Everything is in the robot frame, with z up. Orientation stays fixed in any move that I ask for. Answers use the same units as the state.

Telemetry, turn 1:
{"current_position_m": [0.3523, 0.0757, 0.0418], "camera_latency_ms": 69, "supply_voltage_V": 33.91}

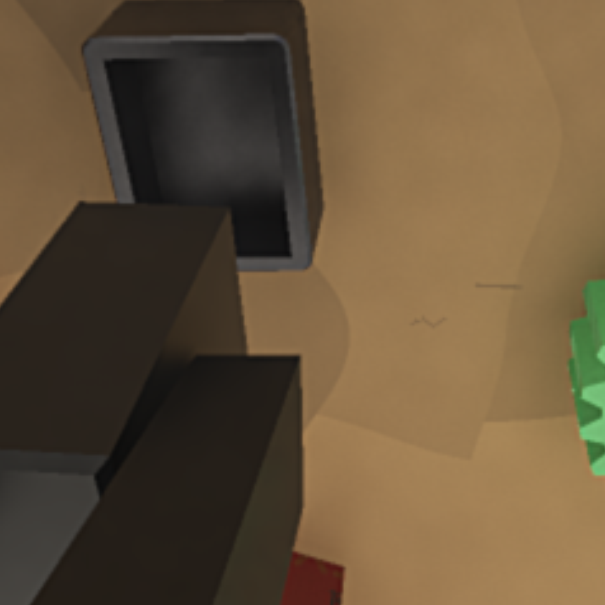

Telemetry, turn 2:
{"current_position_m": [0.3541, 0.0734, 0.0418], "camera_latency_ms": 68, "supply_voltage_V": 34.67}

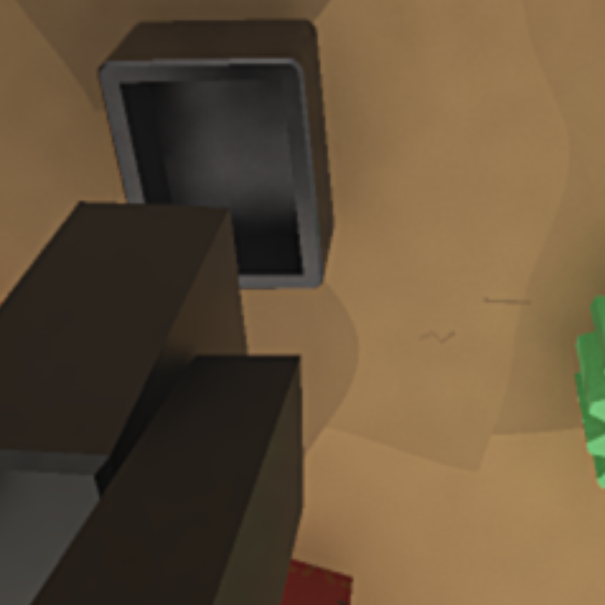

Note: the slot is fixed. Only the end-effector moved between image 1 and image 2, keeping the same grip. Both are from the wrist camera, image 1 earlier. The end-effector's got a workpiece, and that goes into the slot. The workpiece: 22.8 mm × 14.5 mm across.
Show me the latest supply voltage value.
34.67 V

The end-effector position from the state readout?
[0.3541, 0.0734, 0.0418]
